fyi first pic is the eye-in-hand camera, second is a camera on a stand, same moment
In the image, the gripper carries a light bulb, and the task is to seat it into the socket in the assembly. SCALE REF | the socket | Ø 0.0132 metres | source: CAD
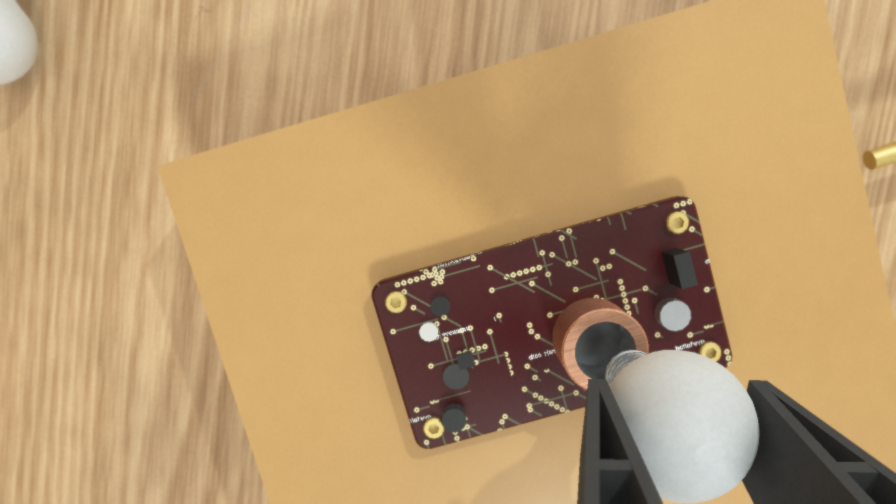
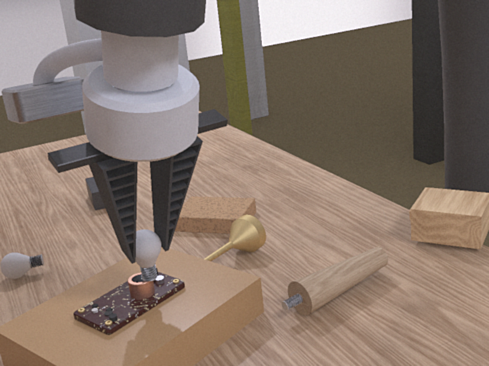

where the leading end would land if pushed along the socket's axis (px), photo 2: (149, 278)
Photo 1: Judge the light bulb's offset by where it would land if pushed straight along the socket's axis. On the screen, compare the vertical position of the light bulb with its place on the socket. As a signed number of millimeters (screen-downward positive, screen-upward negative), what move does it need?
-5.2 mm
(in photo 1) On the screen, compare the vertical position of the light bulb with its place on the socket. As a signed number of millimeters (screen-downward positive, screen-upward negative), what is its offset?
+5.2 mm
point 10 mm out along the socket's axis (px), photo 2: (137, 266)
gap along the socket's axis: 0.2 mm
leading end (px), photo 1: (631, 375)
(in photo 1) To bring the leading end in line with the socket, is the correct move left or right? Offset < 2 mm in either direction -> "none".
left
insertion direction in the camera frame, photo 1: [0.01, -0.10, 0.99]
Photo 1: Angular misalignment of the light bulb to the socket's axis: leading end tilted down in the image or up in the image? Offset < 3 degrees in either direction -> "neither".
neither
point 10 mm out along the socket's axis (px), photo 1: (617, 365)
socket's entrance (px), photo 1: (605, 351)
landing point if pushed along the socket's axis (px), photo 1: (631, 375)
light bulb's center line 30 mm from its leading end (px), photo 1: (683, 431)
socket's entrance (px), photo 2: (140, 278)
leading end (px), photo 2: (149, 277)
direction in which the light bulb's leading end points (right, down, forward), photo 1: [0.01, -0.10, 0.99]
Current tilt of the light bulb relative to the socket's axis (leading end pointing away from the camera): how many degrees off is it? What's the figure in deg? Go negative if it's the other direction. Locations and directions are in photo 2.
0
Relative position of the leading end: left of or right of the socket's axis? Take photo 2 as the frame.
right
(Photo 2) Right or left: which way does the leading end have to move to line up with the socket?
left
